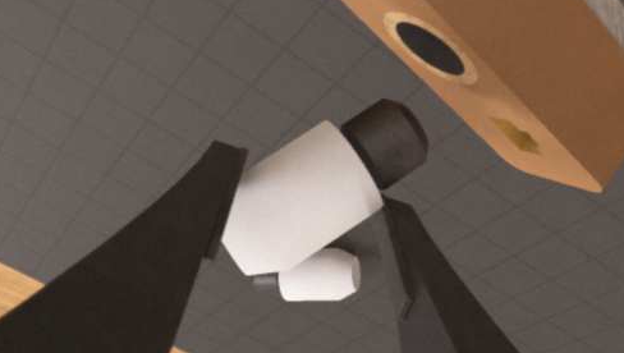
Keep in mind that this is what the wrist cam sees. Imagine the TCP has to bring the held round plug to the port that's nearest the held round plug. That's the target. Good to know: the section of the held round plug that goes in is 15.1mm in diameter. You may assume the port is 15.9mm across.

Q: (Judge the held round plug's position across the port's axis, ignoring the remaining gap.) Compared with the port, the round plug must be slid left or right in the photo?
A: Left
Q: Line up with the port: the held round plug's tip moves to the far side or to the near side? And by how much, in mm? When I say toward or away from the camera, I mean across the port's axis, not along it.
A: 5 mm to the near side
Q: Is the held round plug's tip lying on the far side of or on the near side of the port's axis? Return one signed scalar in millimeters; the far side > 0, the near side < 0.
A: 5
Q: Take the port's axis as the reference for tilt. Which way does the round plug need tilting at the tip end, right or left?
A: Left
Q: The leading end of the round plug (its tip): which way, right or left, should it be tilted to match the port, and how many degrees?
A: Left, 19.8°
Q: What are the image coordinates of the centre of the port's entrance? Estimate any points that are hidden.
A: (429, 49)
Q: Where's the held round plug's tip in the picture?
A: (412, 125)
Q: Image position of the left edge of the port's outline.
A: (395, 24)
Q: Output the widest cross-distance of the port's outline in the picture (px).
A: 83
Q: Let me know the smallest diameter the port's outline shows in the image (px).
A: 28
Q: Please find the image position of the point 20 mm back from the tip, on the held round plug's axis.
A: (327, 180)
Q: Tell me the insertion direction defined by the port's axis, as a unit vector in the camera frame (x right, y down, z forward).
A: [0.60, -0.79, 0.10]
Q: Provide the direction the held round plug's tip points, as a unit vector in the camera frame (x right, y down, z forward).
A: [0.83, -0.54, 0.11]
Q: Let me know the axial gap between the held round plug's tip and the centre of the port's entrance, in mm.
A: 13
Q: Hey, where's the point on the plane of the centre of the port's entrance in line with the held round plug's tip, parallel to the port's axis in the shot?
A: (450, 73)
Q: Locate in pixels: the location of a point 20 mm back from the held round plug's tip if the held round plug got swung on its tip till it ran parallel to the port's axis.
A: (351, 207)
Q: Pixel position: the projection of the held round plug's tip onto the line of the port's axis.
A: (390, 101)
